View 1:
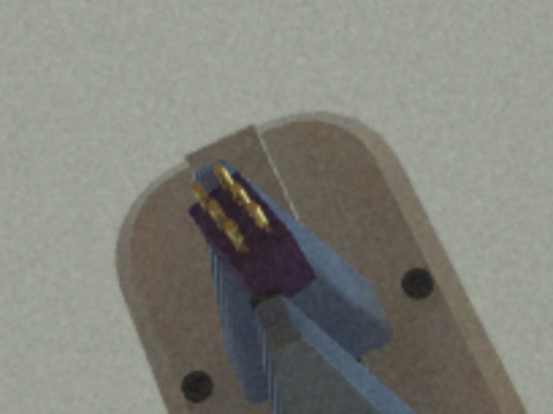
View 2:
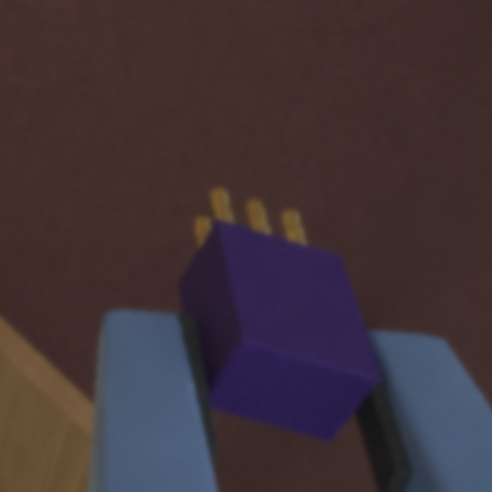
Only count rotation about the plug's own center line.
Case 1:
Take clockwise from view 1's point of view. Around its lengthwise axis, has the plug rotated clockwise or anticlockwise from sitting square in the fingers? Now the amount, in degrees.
15 degrees anticlockwise

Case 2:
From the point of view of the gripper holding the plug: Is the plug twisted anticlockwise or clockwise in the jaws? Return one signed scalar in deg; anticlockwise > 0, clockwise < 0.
-15

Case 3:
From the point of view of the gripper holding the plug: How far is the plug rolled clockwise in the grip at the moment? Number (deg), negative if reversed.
15

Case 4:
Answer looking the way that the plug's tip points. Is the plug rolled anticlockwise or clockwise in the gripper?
Clockwise

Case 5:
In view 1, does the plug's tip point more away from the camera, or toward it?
Toward
